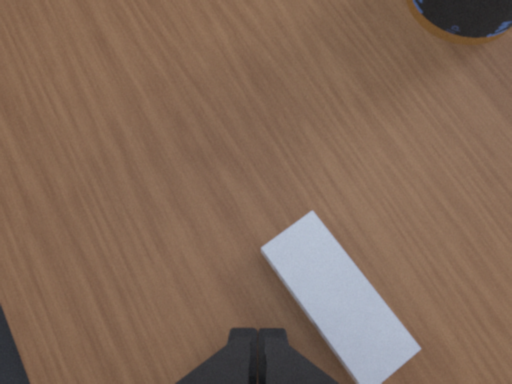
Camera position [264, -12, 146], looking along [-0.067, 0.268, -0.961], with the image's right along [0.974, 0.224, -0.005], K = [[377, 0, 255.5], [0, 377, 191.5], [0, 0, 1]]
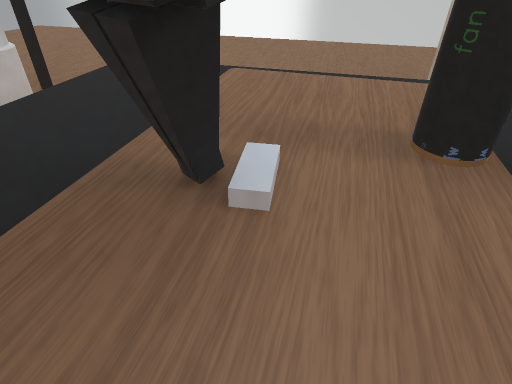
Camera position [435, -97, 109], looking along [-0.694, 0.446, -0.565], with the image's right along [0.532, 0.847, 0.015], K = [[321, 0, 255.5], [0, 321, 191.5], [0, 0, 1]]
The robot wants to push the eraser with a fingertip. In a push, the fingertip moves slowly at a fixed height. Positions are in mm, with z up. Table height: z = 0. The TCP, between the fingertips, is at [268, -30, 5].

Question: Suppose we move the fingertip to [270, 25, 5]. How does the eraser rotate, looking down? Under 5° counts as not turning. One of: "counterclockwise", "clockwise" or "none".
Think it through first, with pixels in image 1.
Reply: The push goes from [257, 357] to [292, 206].
In image 1, it goes mostly up.
The center of mass is at [334, 296].
The push's line passes left of the center of mass.
Pushing up, left of the center of mass, turns it clockwise.
Answer: clockwise
